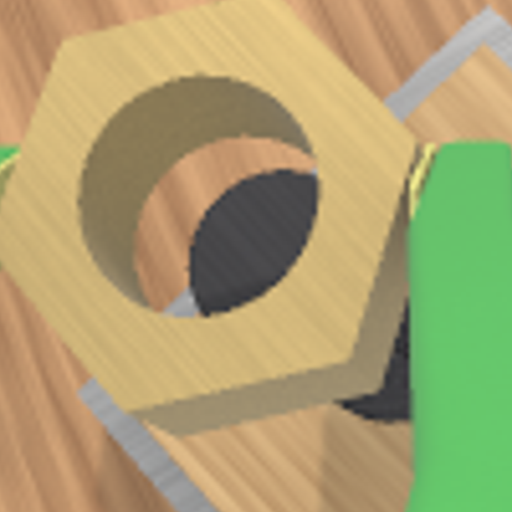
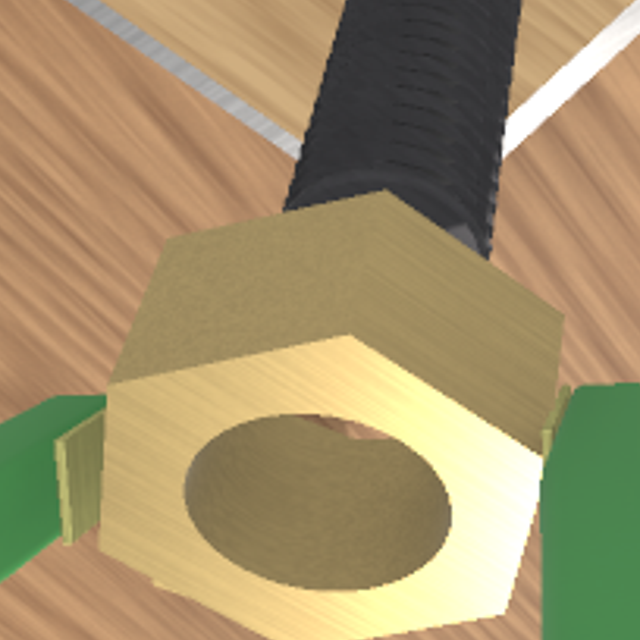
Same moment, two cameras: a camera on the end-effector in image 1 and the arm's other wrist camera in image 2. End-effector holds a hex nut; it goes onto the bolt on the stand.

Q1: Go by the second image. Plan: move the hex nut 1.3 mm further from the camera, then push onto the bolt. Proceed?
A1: No. Tilt the hex nut's rear end 2 deg nearer to the camera, pivoting on its leading end. Then make that move, and guide it straight on.
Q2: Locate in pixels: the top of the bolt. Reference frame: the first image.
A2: (279, 262)
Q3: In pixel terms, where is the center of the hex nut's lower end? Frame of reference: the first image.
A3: (242, 243)
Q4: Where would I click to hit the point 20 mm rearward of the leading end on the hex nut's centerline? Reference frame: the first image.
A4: (197, 195)
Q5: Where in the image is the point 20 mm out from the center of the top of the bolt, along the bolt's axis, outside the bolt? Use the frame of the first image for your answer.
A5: (236, 227)
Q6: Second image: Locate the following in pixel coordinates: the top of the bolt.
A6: (381, 260)
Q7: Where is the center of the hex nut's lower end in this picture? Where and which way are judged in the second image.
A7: (356, 355)
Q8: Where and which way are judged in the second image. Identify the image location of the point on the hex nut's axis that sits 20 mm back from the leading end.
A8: (320, 503)
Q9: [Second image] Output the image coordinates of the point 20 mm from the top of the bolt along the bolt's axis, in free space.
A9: (355, 381)
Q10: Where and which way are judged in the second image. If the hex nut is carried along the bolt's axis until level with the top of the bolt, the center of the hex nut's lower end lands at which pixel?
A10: (379, 251)
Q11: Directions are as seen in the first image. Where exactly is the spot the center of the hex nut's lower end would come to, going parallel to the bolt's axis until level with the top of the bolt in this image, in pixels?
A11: (279, 273)
